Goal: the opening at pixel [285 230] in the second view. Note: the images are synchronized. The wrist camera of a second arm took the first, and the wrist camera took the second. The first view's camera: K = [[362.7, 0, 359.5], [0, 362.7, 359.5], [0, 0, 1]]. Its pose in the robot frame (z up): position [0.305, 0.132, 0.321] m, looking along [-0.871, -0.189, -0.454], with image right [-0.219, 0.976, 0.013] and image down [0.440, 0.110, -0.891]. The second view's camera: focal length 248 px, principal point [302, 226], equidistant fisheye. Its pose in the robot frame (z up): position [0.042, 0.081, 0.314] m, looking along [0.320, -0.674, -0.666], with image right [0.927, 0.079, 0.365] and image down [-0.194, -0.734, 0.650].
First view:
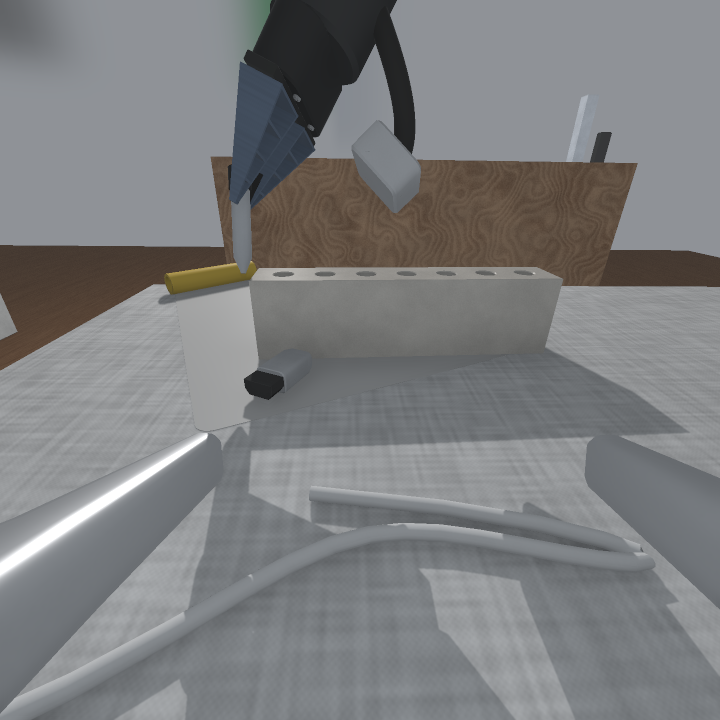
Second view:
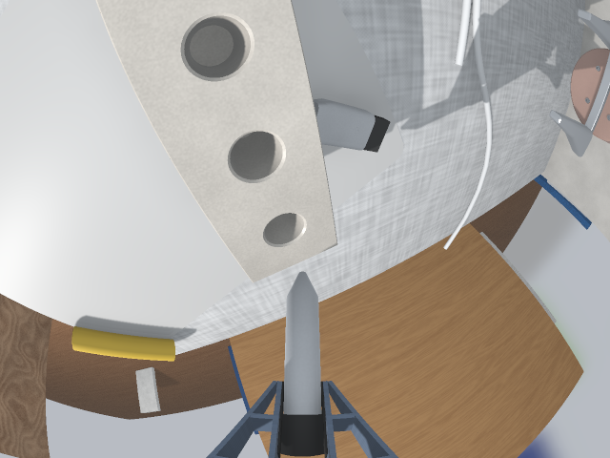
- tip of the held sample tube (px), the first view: [243, 273]
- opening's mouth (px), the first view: [283, 274]
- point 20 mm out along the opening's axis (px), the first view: [281, 245]
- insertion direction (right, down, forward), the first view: [-0.01, 0.89, 0.45]
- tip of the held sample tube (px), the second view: [302, 273]
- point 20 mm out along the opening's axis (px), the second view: [307, 276]
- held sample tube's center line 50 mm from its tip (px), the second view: [302, 395]
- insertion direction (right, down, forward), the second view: [-0.37, -0.65, 0.67]
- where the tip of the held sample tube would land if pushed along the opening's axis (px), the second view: [301, 272]
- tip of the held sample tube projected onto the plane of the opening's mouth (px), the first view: [243, 274]

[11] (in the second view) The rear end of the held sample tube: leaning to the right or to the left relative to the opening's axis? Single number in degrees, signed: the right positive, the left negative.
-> -21.8

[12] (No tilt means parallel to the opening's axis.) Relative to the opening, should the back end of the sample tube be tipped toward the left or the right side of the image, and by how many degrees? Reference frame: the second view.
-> Toward the right side, 21.8 degrees

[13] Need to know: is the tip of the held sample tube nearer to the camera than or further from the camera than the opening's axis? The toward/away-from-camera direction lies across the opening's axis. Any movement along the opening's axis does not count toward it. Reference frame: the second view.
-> further
